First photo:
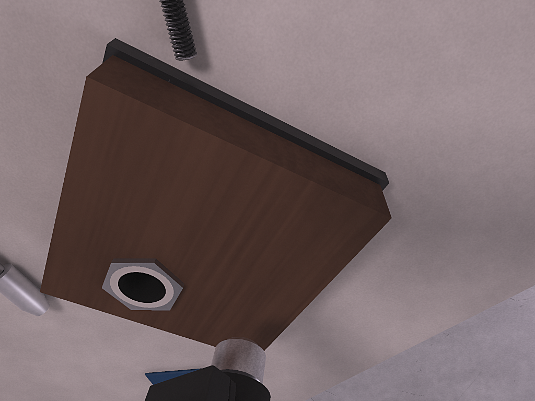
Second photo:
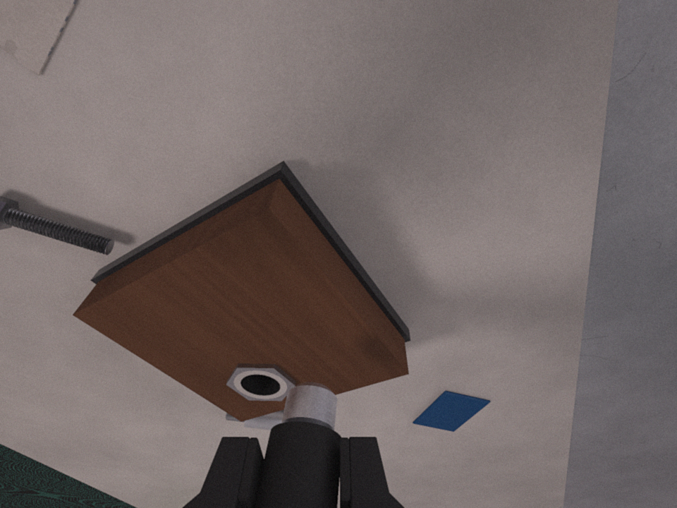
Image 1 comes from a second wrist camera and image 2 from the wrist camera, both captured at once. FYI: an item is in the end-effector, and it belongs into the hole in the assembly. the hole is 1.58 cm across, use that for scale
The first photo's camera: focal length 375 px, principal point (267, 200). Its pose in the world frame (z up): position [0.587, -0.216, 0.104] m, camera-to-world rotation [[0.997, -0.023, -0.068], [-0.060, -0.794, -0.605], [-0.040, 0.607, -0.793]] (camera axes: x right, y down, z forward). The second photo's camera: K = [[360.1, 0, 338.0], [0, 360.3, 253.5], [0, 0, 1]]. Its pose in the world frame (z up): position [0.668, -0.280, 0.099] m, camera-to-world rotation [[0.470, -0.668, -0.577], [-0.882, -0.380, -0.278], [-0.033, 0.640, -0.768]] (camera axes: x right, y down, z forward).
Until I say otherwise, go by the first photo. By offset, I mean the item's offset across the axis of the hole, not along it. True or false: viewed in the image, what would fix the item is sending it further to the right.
False
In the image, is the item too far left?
No
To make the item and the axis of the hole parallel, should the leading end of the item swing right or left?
left
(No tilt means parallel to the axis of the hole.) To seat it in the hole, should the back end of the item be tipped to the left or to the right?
right
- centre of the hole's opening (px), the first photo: (142, 288)
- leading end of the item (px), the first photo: (241, 347)
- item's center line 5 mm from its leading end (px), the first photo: (238, 362)
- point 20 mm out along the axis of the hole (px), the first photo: (121, 342)
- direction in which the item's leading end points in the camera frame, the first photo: [0.11, -0.58, 0.80]
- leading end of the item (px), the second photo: (313, 390)
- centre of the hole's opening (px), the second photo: (260, 385)
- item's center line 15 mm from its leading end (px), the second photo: (305, 440)
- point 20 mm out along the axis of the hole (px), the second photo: (249, 437)
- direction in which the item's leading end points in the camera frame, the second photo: [0.09, -0.67, 0.73]
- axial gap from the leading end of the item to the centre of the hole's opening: 16.2 mm
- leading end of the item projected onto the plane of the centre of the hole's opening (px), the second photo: (317, 347)
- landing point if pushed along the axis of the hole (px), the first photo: (246, 303)
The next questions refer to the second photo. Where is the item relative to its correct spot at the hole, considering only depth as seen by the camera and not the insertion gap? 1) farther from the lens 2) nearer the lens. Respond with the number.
2
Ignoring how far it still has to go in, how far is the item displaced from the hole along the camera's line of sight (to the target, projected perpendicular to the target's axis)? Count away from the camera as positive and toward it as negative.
-29.9 mm
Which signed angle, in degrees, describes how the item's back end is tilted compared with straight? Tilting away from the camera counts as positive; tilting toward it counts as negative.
+3°
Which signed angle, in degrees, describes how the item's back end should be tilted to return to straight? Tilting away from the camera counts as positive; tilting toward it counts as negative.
-3°
